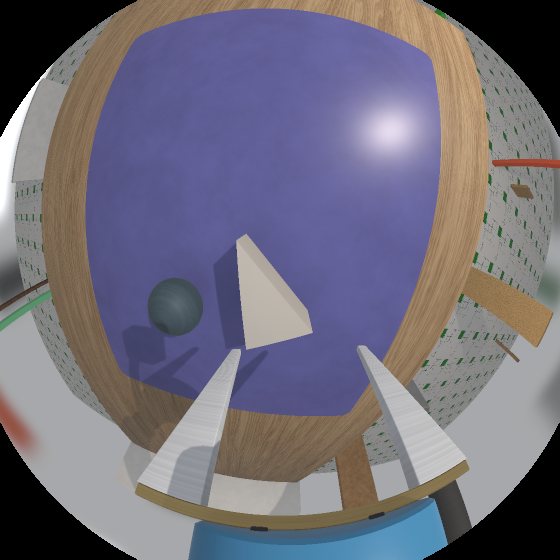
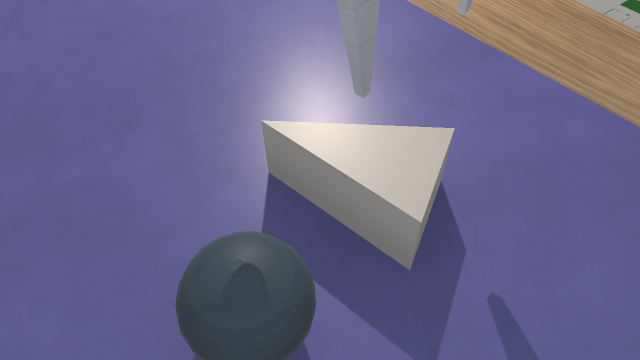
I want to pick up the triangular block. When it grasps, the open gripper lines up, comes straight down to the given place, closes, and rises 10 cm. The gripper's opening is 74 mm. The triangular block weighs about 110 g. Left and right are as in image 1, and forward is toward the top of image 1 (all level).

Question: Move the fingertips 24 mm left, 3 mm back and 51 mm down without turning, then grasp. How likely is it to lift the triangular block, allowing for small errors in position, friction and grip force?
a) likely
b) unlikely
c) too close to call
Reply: c

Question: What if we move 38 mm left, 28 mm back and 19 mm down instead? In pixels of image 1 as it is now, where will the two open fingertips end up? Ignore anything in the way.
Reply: [204, 358] and [295, 361]

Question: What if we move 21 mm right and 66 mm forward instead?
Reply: [272, 243] and [407, 247]

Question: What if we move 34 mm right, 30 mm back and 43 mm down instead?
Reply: [291, 345] and [369, 340]

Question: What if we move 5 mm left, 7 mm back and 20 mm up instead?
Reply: [227, 381] and [355, 378]

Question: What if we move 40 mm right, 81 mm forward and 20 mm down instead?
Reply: [308, 212] and [415, 221]

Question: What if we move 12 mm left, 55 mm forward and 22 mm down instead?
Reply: [220, 256] and [340, 255]

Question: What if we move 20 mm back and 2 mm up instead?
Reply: [243, 374] and [351, 370]

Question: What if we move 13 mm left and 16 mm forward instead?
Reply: [217, 329] and [342, 328]
